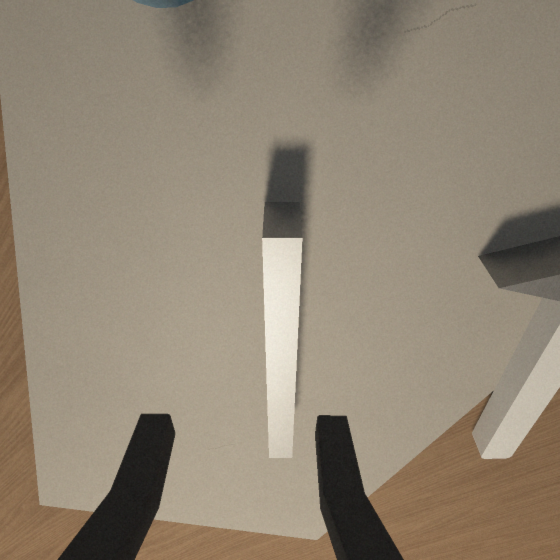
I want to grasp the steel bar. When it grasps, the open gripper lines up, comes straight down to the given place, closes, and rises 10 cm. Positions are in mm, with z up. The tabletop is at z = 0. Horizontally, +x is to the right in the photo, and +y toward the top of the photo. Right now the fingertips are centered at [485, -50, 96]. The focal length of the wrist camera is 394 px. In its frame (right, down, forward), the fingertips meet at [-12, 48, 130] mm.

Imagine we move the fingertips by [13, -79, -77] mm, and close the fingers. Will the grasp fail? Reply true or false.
false

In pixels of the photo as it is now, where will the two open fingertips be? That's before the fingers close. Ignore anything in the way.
[244, 377] and [321, 378]

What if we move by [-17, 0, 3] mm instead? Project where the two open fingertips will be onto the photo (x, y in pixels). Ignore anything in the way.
[117, 433] and [263, 434]

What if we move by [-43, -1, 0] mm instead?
[42, 426] and [184, 427]
